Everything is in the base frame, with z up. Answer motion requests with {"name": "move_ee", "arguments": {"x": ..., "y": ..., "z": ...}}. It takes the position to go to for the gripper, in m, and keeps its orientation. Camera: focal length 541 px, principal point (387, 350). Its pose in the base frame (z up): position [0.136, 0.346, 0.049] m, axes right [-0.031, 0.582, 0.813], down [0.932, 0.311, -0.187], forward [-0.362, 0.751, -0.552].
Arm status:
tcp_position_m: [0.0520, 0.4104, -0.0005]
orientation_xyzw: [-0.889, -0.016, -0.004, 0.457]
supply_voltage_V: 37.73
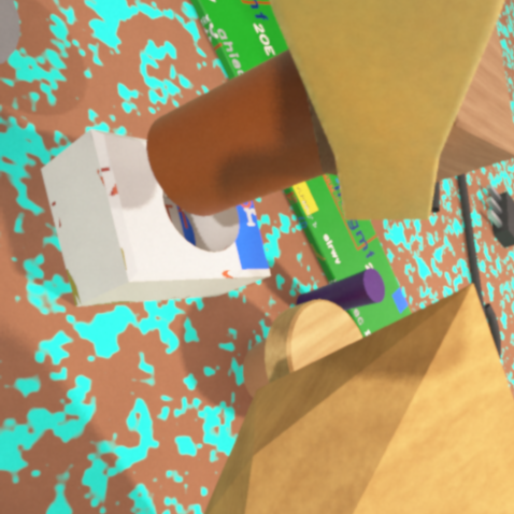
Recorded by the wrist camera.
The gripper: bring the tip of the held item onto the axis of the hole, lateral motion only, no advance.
{"name": "move_ee", "arguments": {"x": 0.0472, "y": 0.4265, "z": -0.0005}}
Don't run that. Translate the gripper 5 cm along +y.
{"name": "move_ee", "arguments": {"x": 0.0520, "y": 0.4604, "z": -0.0005}}
